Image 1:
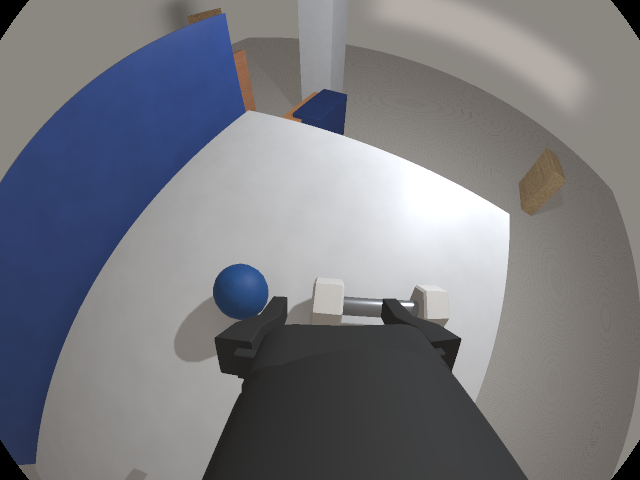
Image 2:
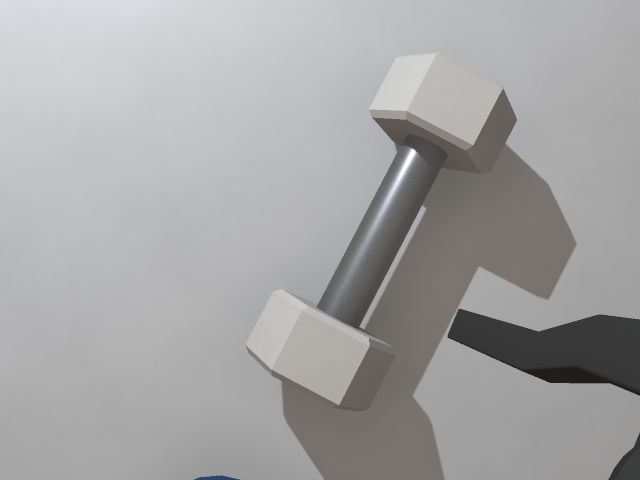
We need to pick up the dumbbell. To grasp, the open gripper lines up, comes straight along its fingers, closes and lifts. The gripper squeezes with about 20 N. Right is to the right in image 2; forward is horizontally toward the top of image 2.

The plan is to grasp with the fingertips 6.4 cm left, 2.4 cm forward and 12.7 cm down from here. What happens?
It slips out of the fingers as they lift.
